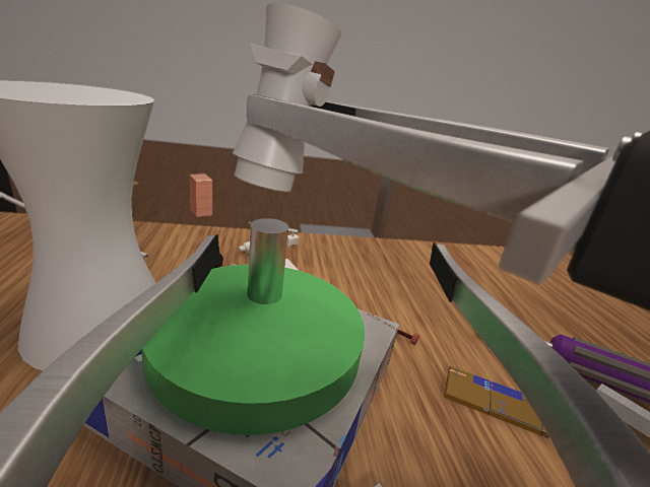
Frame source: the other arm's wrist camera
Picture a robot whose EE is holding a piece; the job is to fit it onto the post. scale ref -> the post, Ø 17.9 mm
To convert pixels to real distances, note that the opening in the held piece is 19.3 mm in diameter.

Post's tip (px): (269, 225)
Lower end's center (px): (263, 182)
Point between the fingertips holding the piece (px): (277, 108)
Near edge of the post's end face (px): (269, 233)
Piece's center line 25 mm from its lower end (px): (277, 126)
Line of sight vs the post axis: 67°
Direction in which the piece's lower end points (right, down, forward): [-0.29, 0.93, 0.25]
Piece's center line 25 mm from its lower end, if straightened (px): (266, 124)
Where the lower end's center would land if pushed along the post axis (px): (260, 226)
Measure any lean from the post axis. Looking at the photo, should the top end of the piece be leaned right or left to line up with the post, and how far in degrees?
Left, 11°
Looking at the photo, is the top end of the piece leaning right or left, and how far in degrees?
Right, 11°
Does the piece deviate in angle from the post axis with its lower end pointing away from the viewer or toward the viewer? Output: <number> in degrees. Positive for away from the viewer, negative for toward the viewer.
-9
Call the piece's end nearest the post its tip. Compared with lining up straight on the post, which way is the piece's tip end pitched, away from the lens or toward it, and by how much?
Toward the lens, 9°
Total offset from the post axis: 4.7 mm
